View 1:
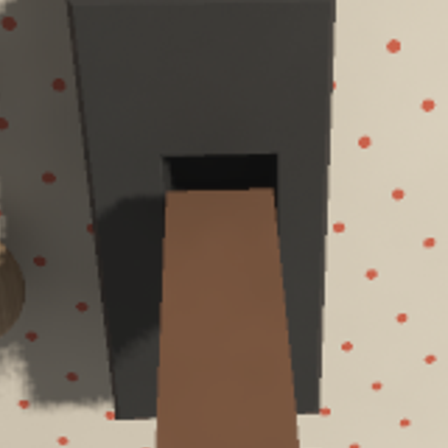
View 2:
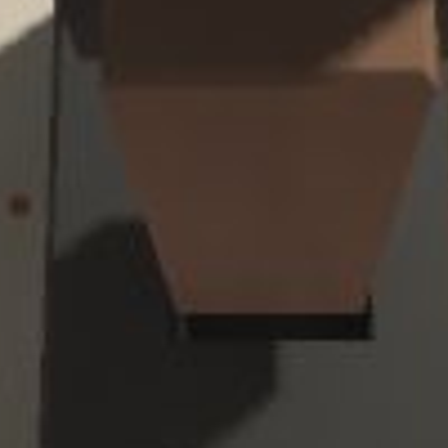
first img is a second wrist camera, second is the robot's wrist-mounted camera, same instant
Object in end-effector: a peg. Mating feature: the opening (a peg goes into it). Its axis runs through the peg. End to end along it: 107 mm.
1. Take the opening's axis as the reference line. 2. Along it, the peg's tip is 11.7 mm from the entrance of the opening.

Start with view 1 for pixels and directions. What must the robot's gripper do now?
It's lined up and straight, so guide it straight in.
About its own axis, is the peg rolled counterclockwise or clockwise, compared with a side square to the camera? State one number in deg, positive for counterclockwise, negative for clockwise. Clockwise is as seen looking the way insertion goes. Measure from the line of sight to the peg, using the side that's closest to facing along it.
0
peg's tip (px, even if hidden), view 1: x=221, y=233
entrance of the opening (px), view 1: x=220, y=206
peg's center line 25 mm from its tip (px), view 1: x=223, y=297
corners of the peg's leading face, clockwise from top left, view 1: x=171, y=193, x=268, y=190, x=268, y=272, x=176, y=274
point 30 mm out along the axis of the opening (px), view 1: x=223, y=279
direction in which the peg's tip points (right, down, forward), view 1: [-0.06, -0.64, 0.77]
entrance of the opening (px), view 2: x=270, y=241
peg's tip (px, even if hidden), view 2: x=269, y=224
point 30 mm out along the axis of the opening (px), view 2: x=270, y=193
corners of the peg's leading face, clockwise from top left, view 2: x=187, y=143, x=351, y=143, x=354, y=307, x=185, y=307
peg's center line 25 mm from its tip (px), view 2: x=269, y=181
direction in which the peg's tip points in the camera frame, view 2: [0.00, 0.29, 0.96]
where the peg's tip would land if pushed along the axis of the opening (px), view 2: x=269, y=242
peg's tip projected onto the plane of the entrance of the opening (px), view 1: x=220, y=207
